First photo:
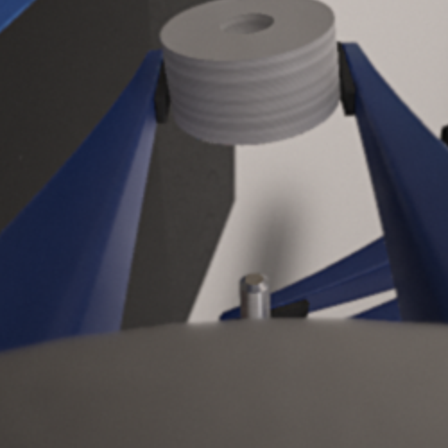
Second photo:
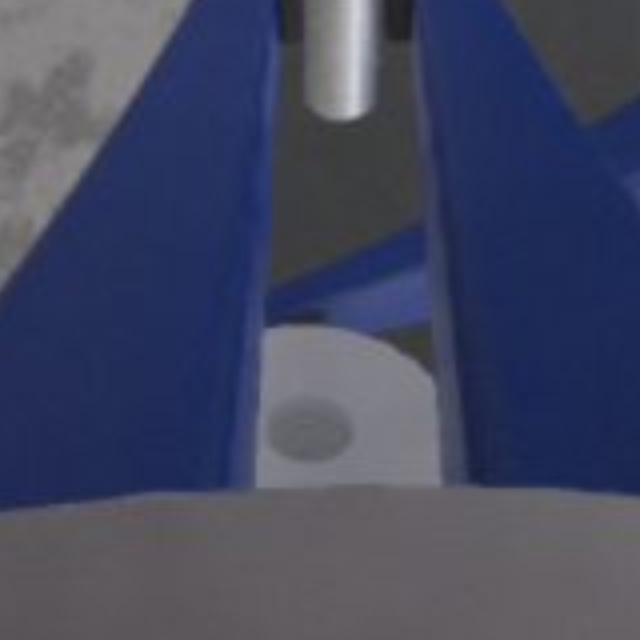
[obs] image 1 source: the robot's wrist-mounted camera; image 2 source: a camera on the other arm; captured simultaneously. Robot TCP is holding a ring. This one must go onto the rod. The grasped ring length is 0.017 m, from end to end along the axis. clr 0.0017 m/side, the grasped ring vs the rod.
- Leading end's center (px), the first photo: (256,102)
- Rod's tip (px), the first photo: (254,278)
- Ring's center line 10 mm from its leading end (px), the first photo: (251,57)
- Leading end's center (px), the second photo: (308,428)
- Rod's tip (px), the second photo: (340,108)
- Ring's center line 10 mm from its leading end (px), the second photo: (303,477)
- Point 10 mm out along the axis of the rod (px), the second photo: (339,184)
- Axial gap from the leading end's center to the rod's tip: 45.4 mm
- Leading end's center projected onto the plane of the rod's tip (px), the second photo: (310,125)
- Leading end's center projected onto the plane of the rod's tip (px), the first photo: (260,267)
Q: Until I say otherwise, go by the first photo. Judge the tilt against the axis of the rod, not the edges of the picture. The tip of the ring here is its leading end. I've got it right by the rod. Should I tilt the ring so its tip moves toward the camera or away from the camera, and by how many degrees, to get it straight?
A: Tip away from the camera, 2°
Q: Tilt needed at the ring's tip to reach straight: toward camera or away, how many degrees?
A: Away, 2°
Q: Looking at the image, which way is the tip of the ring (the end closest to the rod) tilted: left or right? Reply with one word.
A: right
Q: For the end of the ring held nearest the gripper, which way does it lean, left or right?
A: left
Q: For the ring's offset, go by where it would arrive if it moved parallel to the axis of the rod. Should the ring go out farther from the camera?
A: No
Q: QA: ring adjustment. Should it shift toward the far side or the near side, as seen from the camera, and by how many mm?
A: Near side, 3.8 mm
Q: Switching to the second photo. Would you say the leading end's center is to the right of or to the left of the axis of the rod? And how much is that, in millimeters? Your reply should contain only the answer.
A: Left, 3.0 mm
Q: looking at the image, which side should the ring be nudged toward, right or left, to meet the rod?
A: right
